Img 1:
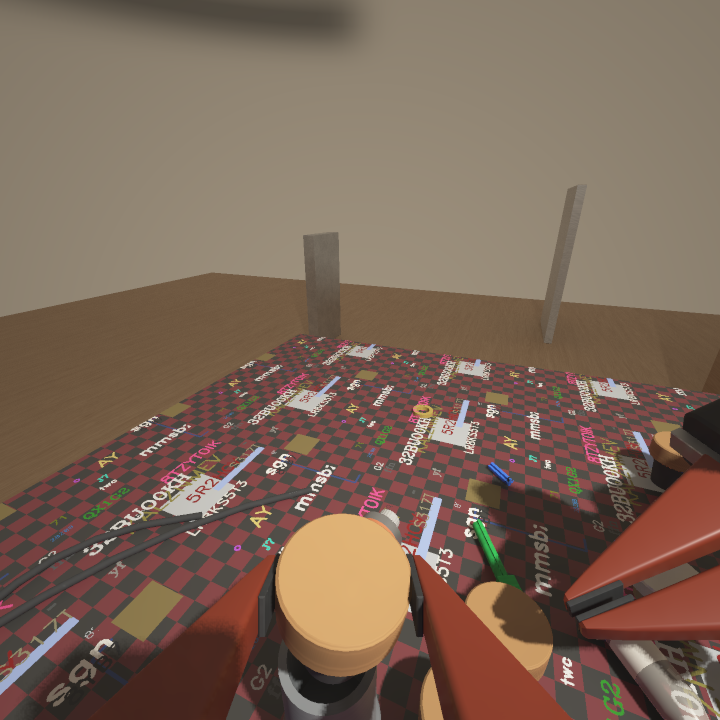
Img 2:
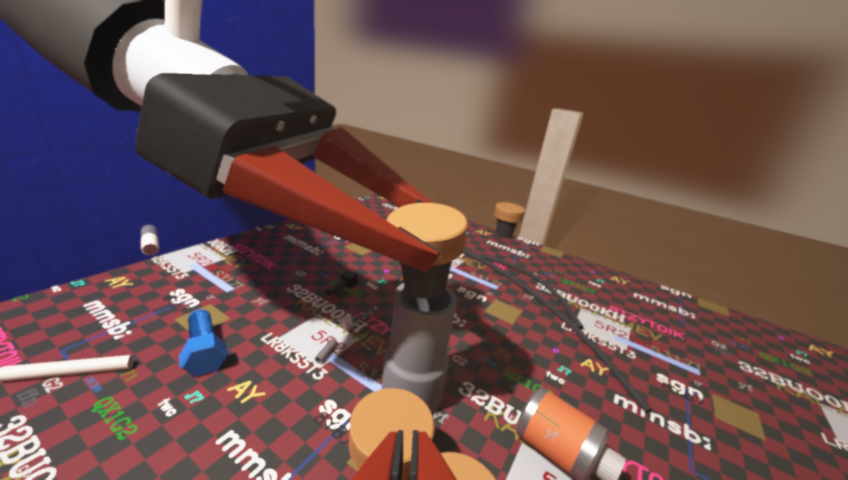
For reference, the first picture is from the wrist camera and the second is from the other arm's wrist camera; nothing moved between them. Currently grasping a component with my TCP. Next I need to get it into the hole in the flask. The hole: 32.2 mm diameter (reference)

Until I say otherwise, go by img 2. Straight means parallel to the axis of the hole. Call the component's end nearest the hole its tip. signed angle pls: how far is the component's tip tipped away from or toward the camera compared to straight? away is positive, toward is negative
+6.3°

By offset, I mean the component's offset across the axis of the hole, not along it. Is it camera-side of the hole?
Yes.

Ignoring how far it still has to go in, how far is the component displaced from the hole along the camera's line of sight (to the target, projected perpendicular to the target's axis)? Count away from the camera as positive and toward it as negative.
-2 mm

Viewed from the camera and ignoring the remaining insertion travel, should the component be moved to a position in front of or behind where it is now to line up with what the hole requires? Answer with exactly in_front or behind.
behind

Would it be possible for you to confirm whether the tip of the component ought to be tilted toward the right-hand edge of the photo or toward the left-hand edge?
It ought to be tilted toward the left-hand edge.

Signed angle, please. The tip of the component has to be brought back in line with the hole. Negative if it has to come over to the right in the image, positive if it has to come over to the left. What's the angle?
5.2°

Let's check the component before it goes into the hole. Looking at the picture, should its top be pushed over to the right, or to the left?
Right

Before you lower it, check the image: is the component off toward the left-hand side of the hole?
Yes
